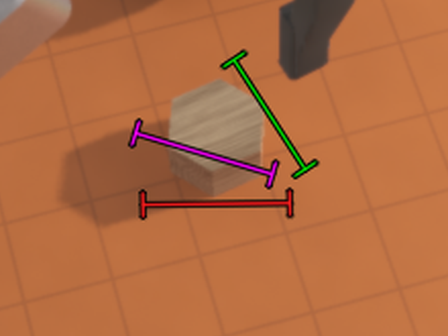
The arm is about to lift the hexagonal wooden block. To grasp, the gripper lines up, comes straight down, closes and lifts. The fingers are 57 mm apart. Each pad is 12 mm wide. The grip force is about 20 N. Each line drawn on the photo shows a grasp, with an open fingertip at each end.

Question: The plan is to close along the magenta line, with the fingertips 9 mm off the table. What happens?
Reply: It's held firmly, and lifts cleanly.
